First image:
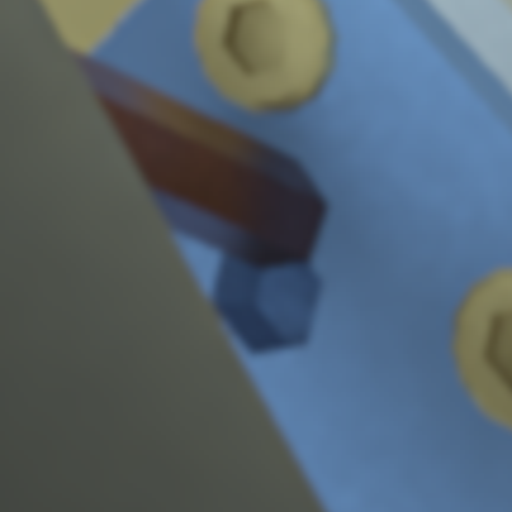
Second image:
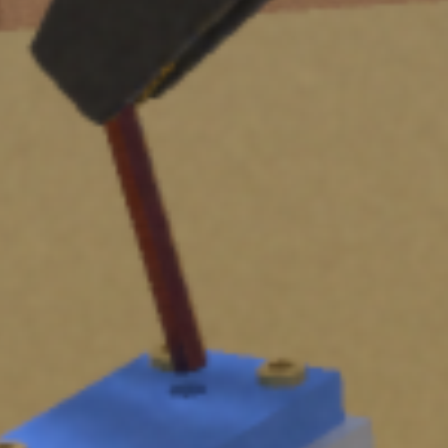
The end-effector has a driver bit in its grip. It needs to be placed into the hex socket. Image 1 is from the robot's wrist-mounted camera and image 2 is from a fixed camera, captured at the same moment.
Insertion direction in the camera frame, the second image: [0.05, 0.94, 0.33]
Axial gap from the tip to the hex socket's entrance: 1.6 mm
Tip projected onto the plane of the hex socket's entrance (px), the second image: (193, 380)
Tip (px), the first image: (283, 216)
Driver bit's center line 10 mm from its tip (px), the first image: (167, 161)
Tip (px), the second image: (192, 368)
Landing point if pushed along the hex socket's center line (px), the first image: (295, 216)
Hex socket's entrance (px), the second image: (187, 390)
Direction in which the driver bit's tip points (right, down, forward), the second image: [0.26, 0.95, 0.19]
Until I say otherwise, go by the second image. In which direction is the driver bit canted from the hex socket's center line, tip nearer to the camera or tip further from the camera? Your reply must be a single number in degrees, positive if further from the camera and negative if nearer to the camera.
-9
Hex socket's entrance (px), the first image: (265, 292)
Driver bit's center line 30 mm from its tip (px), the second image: (129, 146)
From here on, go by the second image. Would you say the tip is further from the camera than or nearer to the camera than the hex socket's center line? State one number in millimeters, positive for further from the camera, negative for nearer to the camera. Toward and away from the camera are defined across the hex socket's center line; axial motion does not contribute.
3.4
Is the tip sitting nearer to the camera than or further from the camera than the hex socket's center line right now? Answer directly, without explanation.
Further
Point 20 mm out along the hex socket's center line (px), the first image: (89, 291)
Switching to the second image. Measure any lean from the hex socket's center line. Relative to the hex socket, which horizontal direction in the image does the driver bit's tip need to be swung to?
Left
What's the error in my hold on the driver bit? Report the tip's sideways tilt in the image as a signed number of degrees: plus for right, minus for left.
11°
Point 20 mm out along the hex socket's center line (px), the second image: (175, 242)
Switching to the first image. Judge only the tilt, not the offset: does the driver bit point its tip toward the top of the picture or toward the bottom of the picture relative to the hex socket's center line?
Down
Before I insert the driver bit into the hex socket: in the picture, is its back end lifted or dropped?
Lifted
